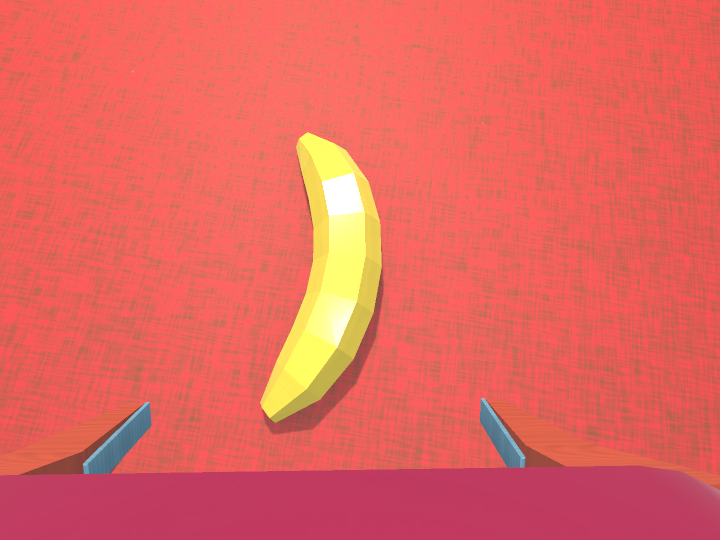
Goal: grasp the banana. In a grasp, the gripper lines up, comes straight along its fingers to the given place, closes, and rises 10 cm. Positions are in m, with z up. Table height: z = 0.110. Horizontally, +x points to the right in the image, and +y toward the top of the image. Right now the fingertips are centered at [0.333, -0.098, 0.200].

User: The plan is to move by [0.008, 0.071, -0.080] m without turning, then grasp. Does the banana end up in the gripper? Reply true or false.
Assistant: true

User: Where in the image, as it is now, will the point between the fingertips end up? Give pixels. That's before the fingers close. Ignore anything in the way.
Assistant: [346, 264]

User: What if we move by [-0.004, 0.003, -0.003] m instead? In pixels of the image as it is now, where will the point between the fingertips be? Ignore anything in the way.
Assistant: [304, 399]

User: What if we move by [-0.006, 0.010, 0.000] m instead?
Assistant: [298, 377]
